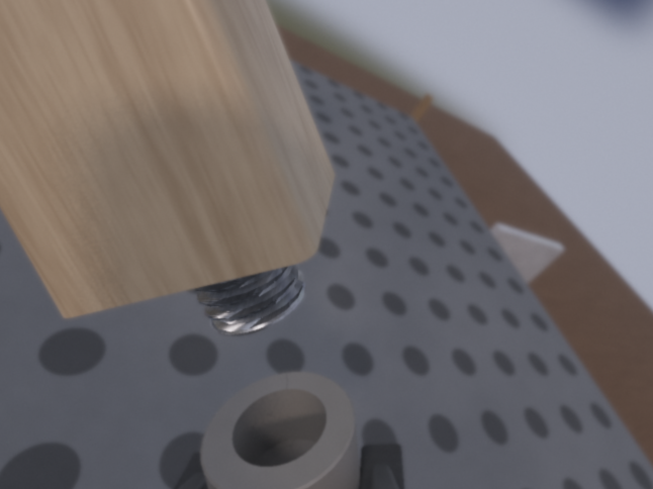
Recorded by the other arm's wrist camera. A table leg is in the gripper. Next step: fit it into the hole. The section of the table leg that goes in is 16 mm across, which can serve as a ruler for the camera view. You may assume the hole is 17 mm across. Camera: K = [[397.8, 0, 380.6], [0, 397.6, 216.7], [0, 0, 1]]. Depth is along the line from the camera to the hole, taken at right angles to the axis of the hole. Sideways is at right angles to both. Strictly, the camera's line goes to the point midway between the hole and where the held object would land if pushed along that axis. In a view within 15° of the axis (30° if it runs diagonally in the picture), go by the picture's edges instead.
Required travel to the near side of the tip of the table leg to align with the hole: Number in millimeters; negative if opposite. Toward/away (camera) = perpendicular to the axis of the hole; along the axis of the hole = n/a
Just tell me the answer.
-0.2
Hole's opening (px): (280, 423)
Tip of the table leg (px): (261, 304)
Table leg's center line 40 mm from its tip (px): (139, 42)
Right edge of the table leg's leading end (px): (303, 286)
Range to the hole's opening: 8.5 cm
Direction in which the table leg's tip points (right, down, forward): [0.25, 0.88, 0.41]
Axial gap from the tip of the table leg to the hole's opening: 25.8 mm
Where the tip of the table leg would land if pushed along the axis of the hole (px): (282, 424)
